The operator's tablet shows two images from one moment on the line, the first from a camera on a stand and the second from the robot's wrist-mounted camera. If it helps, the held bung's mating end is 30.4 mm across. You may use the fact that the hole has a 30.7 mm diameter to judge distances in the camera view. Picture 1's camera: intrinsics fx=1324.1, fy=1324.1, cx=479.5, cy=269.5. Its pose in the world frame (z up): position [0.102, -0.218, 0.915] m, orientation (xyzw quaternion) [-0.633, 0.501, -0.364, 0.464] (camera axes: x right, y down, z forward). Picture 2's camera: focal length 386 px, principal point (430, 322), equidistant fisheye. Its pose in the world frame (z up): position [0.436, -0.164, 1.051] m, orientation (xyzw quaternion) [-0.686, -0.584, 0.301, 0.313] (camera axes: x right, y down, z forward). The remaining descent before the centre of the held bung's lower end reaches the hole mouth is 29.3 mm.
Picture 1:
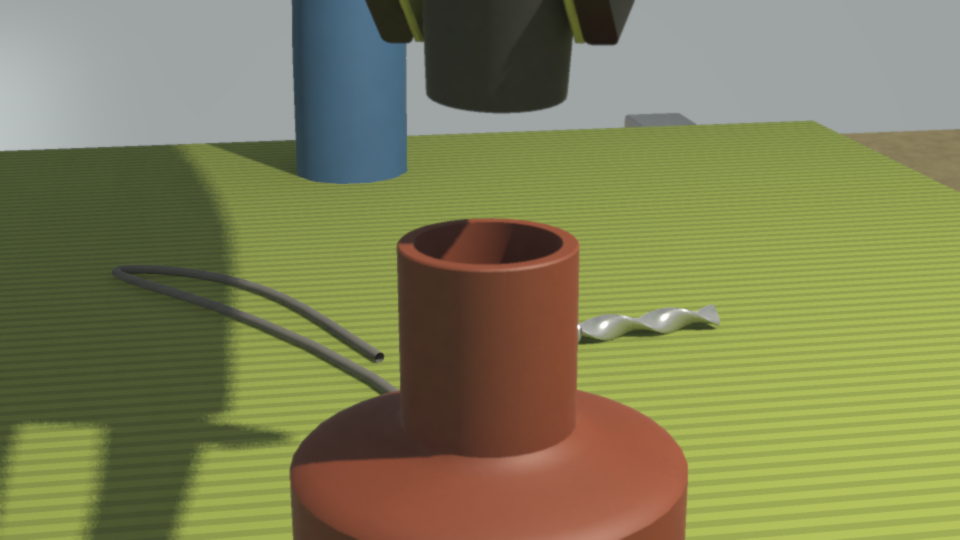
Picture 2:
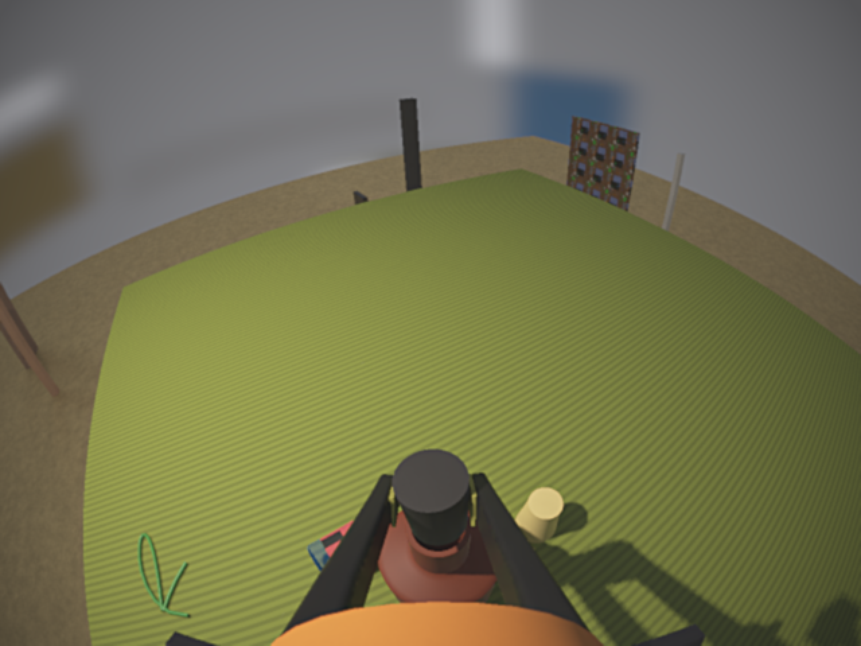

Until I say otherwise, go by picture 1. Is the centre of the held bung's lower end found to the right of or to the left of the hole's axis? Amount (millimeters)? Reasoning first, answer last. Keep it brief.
Leading end at (496, 93), hole at (488, 242)
Gap along the axis ≈ 29.3 mm
Pushed straight in, it lands at (496, 232)
Its miss has a component of 8.7 px to the right
Scale that way ≈ 4.84 px/mm
Offset = 8.7 / 4.84 = 1.8 mm
=> 1.8 mm right
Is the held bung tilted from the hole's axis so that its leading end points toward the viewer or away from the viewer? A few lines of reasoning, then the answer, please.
If it were straight, the held bung would be seen about 80° from end-on
It's seen about 74° from end-on
Its top leans 80 - 74 = 6° toward the viewer, so its leading end points away from the viewer
=> Away
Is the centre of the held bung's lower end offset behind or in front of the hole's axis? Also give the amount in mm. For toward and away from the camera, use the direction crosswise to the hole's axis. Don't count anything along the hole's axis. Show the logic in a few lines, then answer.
Picture 1: leading end at (496, 93), hole at (488, 242)
Picture 2: leading end at (438, 519), hole at (438, 526)
Let g be the gap along the axis, d the offset away from picture 1's camera, and s the offset to the right in picture 1
s ≈ 1.8 mm
In picture 1 it looks 30.1 mm out along the axis: 0.96 g + 0.28 d = 30.1
In picture 2 it looks 3.6 mm out along the axis: 0.36 g - 0.89 d - 0.27 s = 3.6
Solving: g = 29.2 mm, d = 7.2 mm
=> 7.2 mm behind
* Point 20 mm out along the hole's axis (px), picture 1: (487, 145)
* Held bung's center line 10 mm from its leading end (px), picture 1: (497, 44)
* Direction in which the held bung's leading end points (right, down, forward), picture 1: [-0.02, 0.92, 0.39]
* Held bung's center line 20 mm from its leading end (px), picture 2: (434, 500)
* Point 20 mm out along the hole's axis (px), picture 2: (437, 513)
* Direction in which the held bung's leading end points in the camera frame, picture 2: [0.11, 0.83, 0.56]
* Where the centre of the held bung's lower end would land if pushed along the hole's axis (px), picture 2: (440, 538)
